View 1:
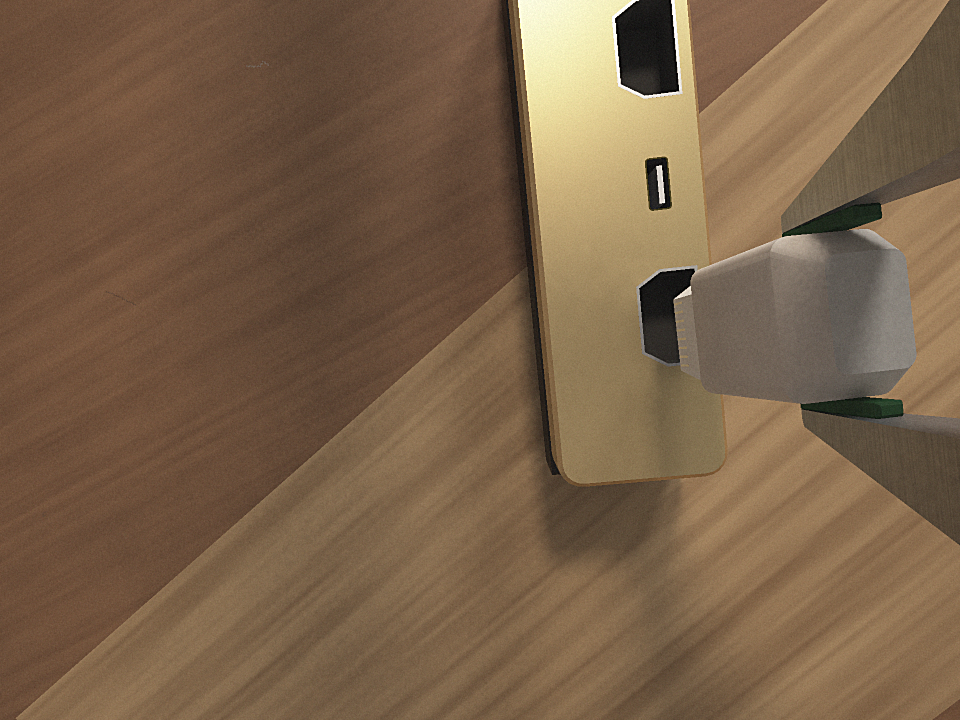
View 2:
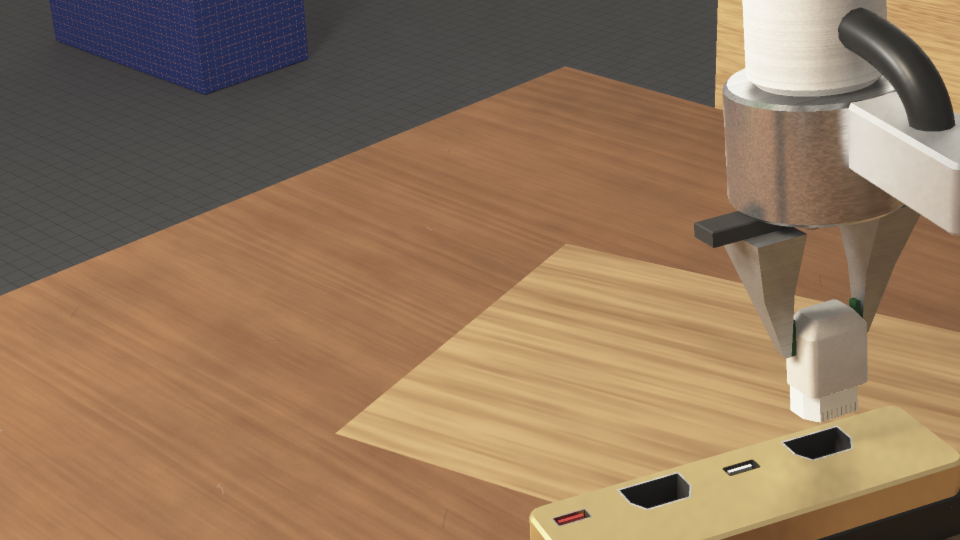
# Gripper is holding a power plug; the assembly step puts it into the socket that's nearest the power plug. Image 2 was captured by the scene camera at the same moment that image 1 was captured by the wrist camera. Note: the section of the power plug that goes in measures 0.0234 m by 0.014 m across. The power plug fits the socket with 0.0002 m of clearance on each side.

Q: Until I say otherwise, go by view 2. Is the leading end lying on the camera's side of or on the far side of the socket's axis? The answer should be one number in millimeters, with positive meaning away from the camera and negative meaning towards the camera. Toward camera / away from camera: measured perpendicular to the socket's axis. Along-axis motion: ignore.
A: +5.2
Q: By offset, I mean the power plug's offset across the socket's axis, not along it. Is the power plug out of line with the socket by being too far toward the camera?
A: No
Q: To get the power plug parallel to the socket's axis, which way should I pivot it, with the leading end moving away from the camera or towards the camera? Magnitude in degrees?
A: Away, 3°
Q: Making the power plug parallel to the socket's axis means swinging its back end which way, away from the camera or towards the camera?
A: Towards
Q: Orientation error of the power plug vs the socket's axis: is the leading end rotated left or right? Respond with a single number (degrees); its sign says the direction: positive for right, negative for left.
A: +5
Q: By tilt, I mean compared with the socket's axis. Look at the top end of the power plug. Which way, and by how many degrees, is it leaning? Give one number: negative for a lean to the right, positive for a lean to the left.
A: +5°
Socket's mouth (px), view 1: [670, 317]
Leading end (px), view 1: [706, 332]
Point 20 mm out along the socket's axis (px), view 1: [706, 311]
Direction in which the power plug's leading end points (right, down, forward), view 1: [-0.05, 0.01, 1.00]
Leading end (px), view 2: [828, 409]
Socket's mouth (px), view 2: [820, 444]
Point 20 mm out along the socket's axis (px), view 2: [824, 398]
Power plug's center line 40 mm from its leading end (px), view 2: [825, 311]
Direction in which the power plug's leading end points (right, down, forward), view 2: [0.11, 0.92, 0.38]
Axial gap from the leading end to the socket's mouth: 12.1 mm
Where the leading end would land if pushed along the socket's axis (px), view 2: [826, 437]
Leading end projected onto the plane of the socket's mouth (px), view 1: [684, 333]
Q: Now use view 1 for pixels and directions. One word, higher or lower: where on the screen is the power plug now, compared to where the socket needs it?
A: lower
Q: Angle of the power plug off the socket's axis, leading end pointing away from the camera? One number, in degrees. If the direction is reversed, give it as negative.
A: -6
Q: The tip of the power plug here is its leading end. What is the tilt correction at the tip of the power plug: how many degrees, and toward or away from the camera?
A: 6° away from the camera
